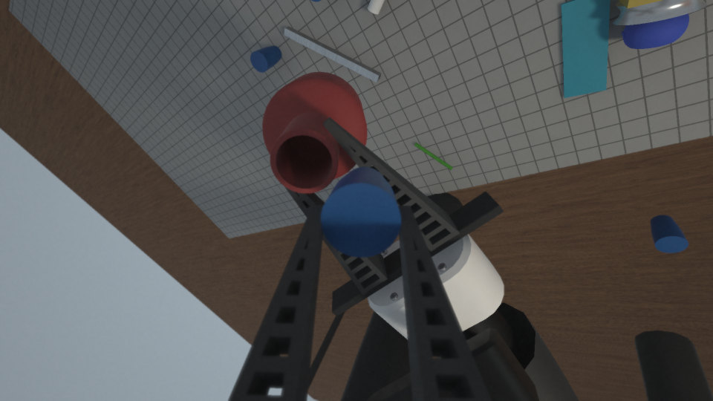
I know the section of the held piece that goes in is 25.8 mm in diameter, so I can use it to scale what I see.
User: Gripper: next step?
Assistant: Tilt the held piece's back end 5.7° right and 6.8° away from the camera, pivoting on its tip. Shift the held piece 29.2 mm left and 5.5 mm toward the camera. Then push it straight in.
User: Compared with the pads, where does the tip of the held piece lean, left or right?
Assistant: right
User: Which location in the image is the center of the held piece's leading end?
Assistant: (364, 188)
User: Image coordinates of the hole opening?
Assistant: (304, 163)
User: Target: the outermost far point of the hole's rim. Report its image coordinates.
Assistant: (302, 188)
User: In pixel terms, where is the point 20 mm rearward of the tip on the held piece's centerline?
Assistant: (362, 202)
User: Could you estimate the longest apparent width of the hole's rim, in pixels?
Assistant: 57
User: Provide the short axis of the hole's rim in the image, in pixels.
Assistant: 52
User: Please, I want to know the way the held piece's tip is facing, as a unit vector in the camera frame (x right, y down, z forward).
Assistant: [0.06, -0.32, 0.94]
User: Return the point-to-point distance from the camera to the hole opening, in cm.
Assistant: 14.8 cm
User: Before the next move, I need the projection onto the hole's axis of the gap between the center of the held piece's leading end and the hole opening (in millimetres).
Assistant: 9.1
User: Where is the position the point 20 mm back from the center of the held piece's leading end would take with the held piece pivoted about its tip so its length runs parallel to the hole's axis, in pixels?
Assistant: (366, 208)
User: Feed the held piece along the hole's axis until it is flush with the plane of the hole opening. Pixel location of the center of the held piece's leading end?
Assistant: (363, 180)
